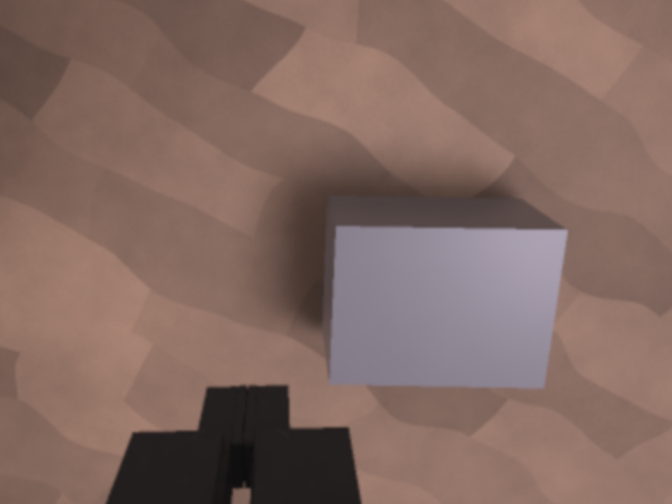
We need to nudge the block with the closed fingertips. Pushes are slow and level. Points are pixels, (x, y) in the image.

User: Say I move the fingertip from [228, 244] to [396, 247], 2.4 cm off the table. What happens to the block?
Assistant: It slides, and turns clockwise by about 15° (seen from above).
